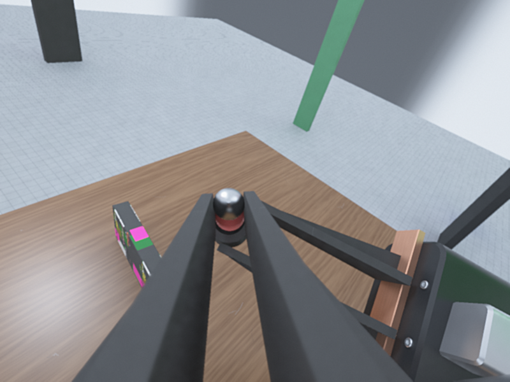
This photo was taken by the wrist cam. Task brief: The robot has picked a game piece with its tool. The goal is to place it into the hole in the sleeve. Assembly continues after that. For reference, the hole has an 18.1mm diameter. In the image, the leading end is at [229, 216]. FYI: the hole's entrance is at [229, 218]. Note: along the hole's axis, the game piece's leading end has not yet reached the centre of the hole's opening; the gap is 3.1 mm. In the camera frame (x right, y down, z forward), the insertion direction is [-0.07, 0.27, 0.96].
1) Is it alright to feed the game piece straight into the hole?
Yes. It's lined up and straight, so push it straight in.

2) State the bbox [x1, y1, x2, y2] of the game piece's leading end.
[216, 203, 243, 229]

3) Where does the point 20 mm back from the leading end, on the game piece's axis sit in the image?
[229, 208]

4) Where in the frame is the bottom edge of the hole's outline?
[228, 234]

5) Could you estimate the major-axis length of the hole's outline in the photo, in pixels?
33

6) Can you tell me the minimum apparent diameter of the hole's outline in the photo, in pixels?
32

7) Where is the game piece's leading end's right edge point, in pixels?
[243, 216]

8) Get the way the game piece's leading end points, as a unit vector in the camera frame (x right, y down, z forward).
[-0.07, 0.27, 0.96]

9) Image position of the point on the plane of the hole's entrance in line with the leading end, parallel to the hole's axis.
[230, 217]
